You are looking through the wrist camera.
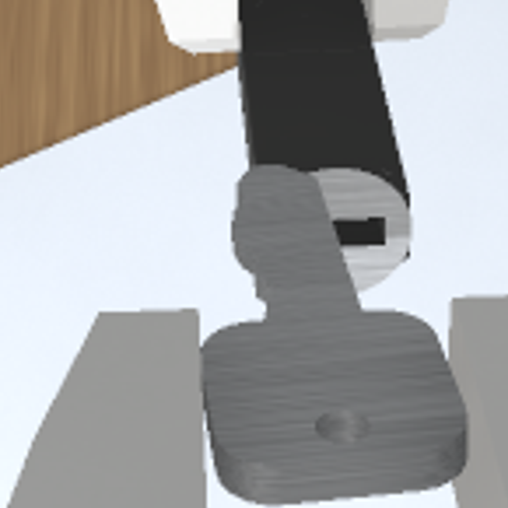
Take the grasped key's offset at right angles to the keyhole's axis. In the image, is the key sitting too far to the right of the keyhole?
No
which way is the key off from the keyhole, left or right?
left
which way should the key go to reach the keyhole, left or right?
right
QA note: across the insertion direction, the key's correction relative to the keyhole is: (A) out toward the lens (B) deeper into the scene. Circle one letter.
B
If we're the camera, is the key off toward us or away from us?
toward us
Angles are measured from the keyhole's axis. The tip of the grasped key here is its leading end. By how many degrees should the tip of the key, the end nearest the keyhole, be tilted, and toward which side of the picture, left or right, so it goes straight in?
5° to the right
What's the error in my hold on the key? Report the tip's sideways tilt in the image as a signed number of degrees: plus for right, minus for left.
-5°
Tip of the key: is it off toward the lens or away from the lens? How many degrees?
Away from the lens, 5°
